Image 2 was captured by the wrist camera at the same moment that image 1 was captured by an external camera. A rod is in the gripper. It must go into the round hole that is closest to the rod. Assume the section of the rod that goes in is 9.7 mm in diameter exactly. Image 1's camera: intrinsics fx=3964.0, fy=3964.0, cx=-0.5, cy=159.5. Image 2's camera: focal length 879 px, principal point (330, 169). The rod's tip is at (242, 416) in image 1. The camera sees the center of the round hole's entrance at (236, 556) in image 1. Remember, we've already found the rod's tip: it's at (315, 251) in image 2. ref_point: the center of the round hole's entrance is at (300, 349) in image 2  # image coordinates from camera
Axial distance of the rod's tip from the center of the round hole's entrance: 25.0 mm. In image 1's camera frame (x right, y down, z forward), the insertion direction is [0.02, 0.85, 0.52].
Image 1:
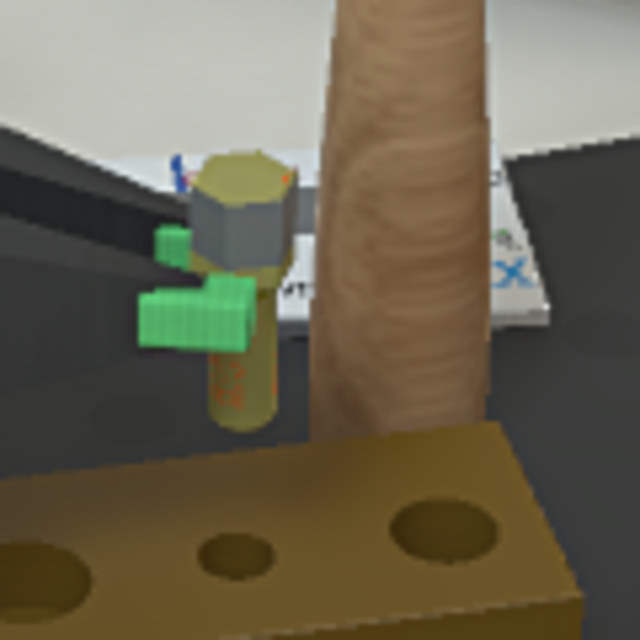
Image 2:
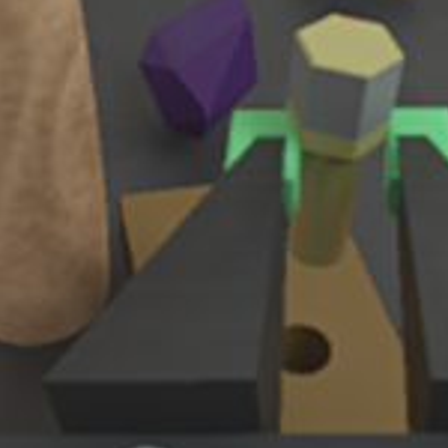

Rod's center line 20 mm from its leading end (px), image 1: (243, 299)
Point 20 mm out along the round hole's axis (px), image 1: (237, 444)
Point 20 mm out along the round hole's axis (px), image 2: (312, 274)
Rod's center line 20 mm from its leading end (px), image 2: (330, 158)
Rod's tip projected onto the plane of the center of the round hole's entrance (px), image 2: (300, 346)
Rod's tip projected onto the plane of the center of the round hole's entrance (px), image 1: (240, 556)

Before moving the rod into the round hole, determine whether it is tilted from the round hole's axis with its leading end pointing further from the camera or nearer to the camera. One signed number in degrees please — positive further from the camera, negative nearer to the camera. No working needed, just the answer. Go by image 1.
0

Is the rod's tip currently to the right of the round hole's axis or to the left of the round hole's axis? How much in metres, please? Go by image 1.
Right, 0.001 m

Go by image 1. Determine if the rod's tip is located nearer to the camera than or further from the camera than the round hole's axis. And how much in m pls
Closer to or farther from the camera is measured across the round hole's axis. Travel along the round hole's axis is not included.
0.000 m
